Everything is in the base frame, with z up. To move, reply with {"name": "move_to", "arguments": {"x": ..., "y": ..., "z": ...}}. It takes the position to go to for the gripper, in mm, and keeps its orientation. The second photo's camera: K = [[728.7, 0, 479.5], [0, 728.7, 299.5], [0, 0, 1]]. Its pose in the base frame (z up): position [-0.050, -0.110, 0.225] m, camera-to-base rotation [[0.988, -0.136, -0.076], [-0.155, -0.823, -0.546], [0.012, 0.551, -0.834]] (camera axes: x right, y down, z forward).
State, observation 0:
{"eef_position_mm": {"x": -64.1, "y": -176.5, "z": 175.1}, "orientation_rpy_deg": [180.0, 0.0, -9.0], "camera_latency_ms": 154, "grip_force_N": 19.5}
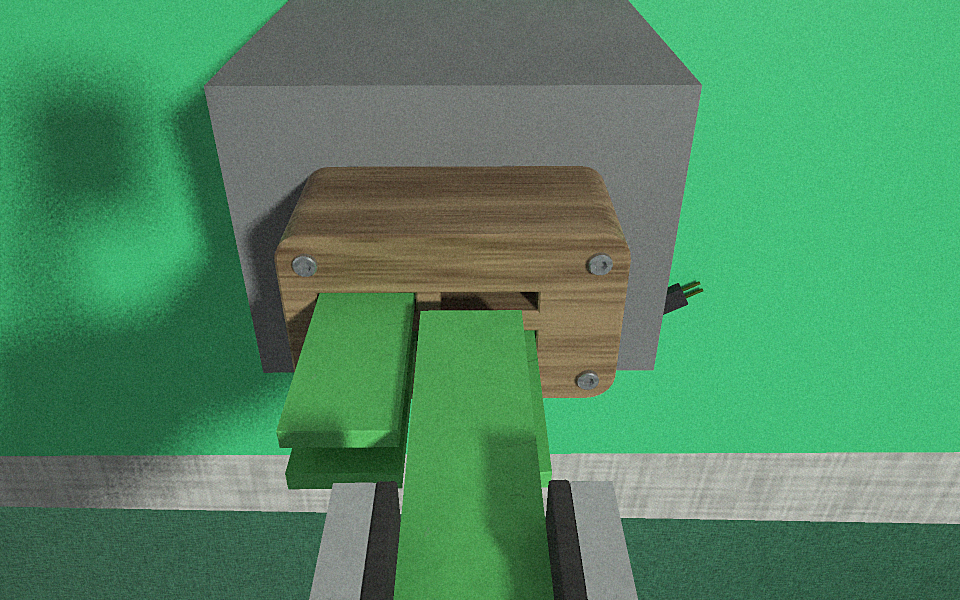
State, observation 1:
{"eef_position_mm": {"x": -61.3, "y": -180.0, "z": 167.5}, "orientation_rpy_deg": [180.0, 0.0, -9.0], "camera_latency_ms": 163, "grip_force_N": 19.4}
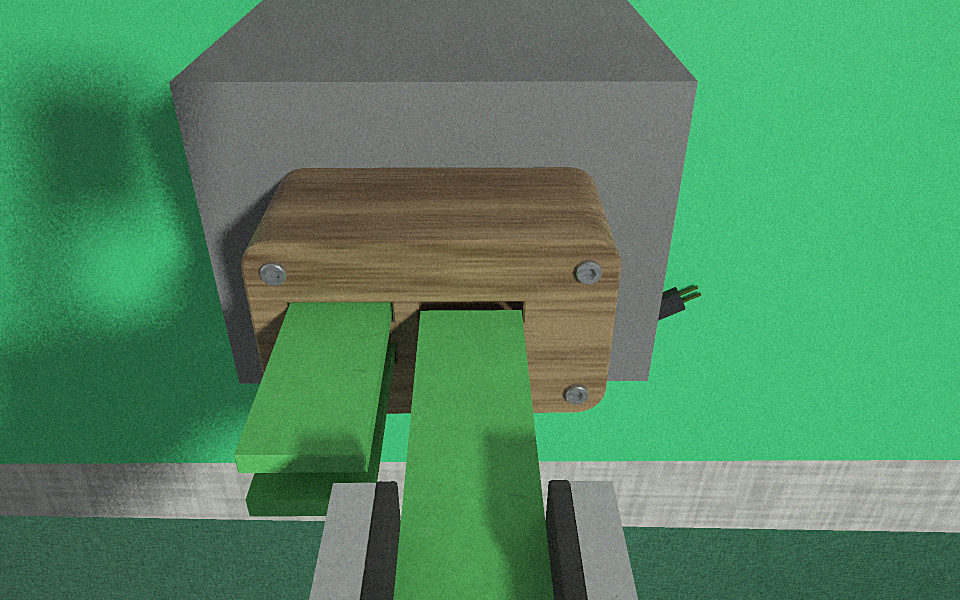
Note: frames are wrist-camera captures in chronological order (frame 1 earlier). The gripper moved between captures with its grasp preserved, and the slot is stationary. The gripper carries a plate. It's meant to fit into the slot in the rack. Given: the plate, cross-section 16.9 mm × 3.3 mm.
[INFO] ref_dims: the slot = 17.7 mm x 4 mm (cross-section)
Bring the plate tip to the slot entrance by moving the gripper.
{"name": "move_to", "arguments": {"x": -61.3, "y": -179.7, "z": 166.5}}
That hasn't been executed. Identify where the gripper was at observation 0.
{"x": -64.1, "y": -176.5, "z": 175.1}
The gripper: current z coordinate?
167.5 mm
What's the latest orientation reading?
[180.0, 0.0, -9.0]
